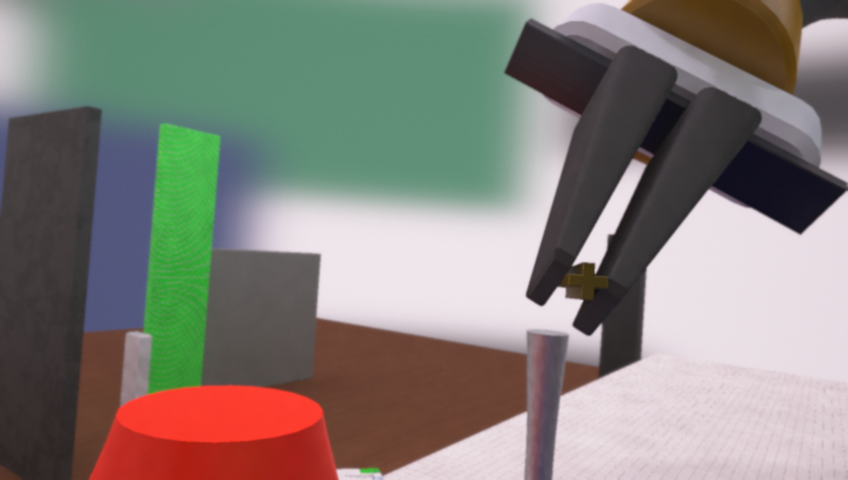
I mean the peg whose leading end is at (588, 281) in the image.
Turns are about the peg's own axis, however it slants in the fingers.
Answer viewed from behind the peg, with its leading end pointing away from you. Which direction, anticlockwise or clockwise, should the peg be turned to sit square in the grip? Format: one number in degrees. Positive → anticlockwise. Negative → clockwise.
28
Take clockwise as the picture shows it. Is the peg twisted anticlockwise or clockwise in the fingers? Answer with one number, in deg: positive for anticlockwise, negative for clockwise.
28
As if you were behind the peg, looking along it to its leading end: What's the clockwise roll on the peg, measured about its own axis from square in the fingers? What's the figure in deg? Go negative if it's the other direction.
28
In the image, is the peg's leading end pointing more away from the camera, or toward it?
toward
